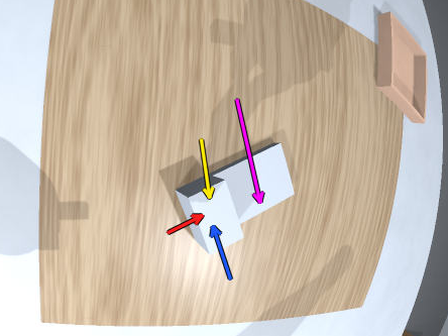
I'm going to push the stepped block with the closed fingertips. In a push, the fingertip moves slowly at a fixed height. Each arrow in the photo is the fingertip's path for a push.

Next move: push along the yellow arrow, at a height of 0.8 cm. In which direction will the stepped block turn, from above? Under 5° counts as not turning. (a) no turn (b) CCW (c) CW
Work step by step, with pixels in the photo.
The push goes from [201, 140] to [209, 197].
In the photo, it goes mostly down.
The center of mass is at [229, 200].
The push's line passes left of the center of mass.
Pushing down, left of the center of mass, turns it counterclockwise.
Answer: b
